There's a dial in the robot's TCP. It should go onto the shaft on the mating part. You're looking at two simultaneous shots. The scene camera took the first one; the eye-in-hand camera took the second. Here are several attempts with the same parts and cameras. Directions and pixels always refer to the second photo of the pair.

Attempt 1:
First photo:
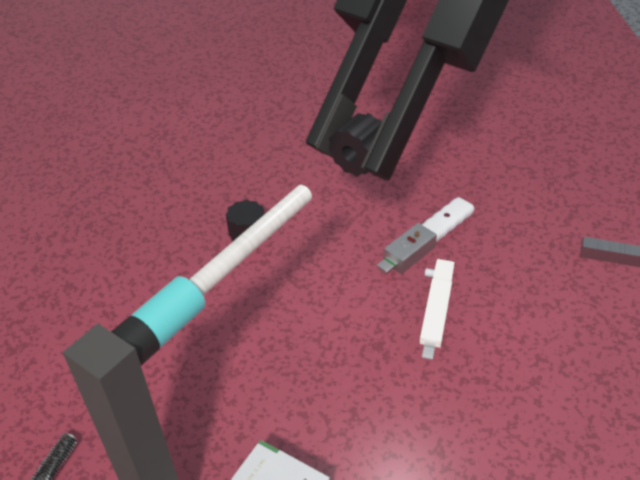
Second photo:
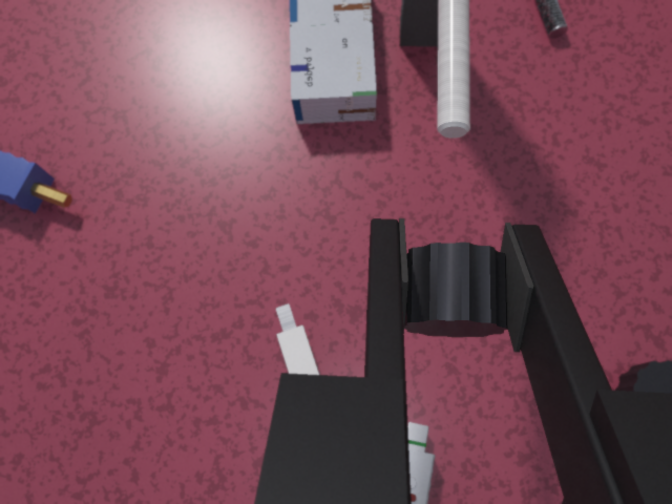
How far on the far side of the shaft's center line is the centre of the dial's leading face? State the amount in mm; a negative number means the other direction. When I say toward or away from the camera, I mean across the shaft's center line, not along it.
0.0
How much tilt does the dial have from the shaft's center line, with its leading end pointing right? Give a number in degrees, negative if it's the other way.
0
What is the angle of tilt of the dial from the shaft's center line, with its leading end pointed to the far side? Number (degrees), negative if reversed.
0
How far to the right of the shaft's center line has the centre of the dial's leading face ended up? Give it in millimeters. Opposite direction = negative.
0.0
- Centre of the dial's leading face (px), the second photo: (453, 257)
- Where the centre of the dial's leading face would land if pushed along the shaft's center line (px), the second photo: (453, 132)
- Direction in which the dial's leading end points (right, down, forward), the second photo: [0.06, -0.96, 0.28]

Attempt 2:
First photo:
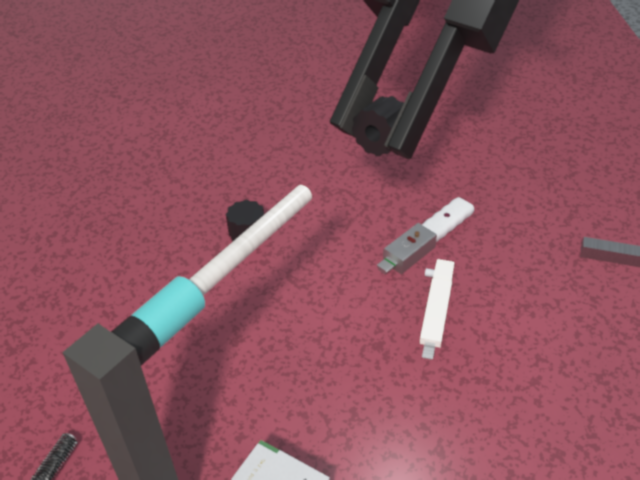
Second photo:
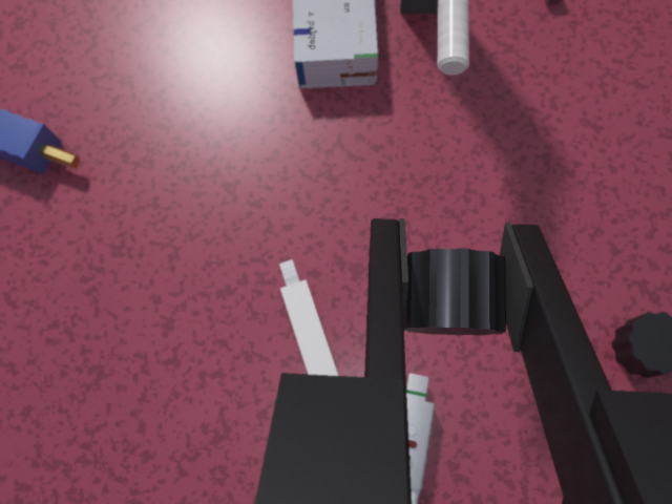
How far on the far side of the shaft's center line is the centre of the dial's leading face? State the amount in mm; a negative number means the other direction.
-0.1
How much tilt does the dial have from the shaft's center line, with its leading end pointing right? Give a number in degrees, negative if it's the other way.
0
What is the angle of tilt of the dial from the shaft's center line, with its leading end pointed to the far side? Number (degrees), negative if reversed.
-5
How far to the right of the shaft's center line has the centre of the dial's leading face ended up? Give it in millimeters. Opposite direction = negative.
0.0
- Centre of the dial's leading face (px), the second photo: (452, 258)
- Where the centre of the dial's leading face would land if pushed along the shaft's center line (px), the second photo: (453, 68)
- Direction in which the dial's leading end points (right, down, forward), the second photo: [0.04, -0.98, 0.19]

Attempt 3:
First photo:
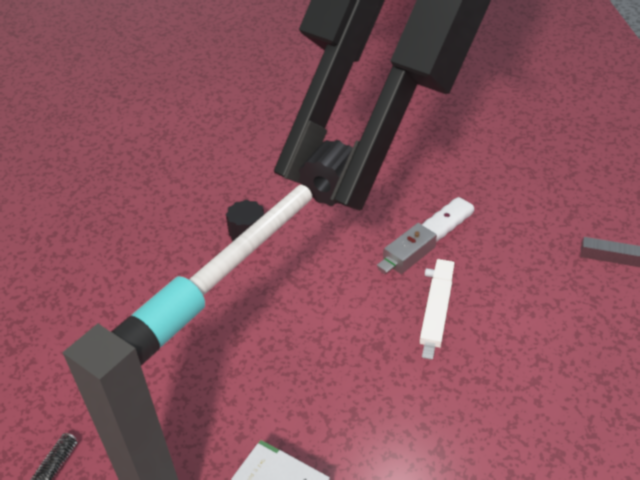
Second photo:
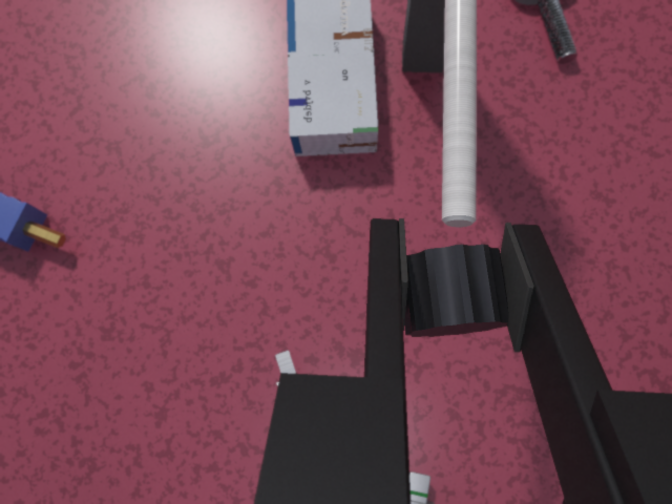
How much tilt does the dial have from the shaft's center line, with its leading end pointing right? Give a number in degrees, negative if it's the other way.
-8
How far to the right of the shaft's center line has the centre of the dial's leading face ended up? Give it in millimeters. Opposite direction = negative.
-2.2
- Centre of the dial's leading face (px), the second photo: (447, 257)
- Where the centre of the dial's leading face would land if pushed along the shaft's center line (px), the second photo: (448, 223)
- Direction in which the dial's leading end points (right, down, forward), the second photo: [-0.09, -0.97, 0.24]

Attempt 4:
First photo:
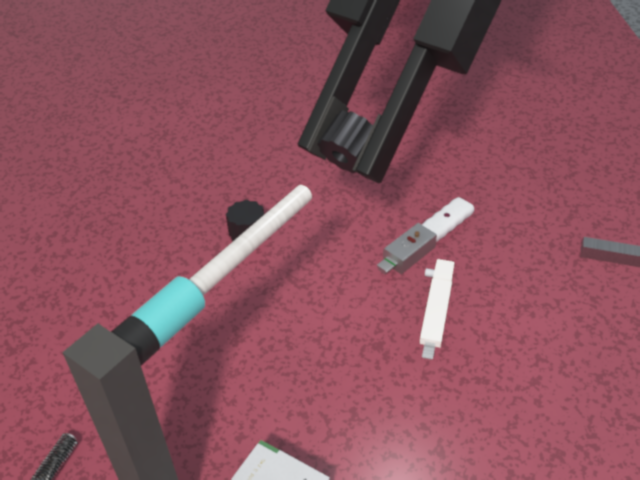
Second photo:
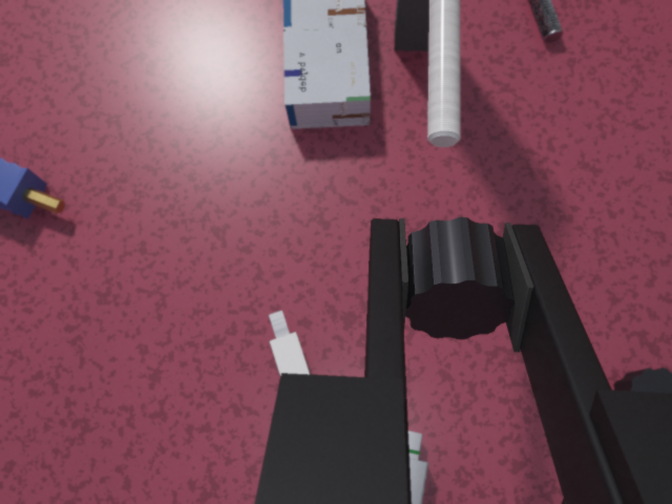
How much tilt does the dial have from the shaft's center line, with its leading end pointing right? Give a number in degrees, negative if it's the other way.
-5
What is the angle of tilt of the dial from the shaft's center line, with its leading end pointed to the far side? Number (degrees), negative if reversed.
22
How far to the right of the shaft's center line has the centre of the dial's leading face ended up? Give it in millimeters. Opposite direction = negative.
1.9
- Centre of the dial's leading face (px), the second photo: (452, 250)
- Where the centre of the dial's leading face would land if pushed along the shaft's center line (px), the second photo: (452, 141)
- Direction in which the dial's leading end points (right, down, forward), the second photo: [0.04, -0.78, 0.62]

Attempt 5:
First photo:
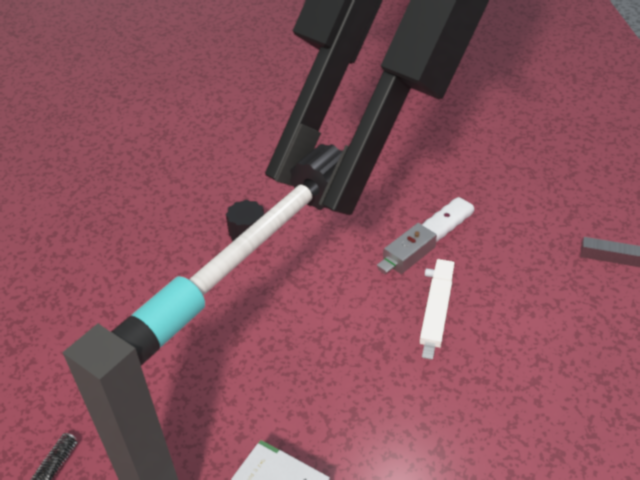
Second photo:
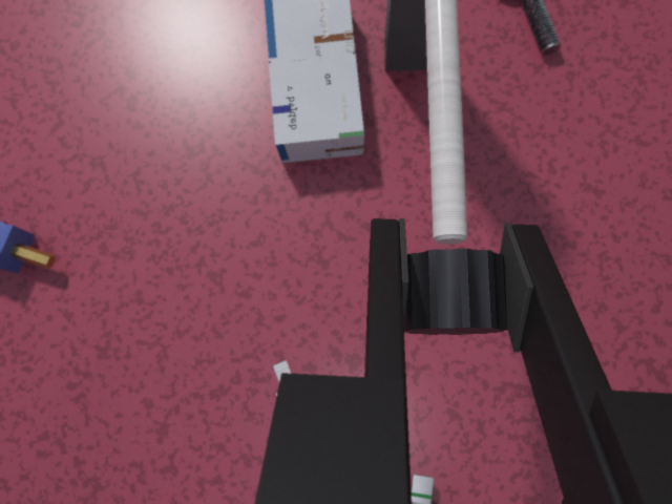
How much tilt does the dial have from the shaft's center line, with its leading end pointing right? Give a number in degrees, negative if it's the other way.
0
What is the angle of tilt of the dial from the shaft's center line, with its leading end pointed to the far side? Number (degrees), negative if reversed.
0
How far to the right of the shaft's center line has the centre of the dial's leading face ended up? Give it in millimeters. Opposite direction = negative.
0.0
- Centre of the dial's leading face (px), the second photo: (451, 258)
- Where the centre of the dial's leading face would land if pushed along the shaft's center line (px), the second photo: (450, 241)
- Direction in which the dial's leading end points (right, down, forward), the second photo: [0.00, -0.98, 0.20]

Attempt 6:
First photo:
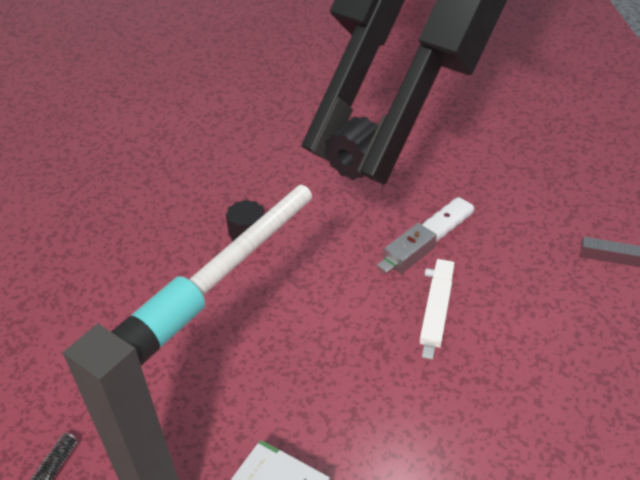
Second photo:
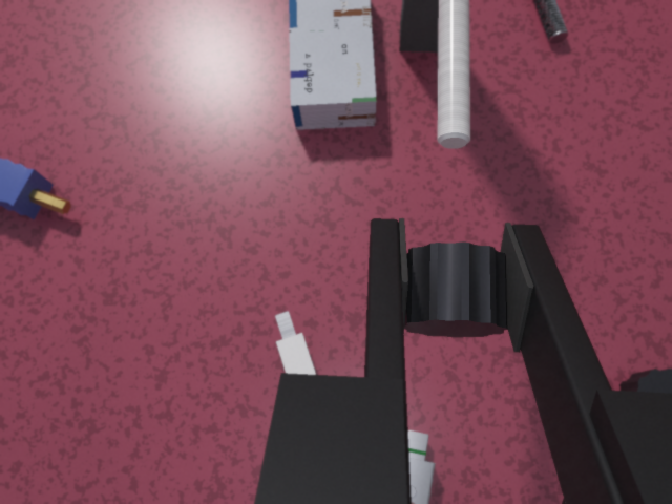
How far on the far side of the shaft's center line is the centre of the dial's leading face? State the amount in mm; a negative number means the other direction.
0.1
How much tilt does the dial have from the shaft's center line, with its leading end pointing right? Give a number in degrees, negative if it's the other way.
0
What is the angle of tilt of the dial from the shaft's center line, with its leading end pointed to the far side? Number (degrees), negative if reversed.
0
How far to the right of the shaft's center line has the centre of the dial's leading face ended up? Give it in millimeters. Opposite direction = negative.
0.0
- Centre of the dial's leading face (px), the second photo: (453, 257)
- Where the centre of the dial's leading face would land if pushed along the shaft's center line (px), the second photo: (453, 143)
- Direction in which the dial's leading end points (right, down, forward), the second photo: [0.06, -0.96, 0.28]
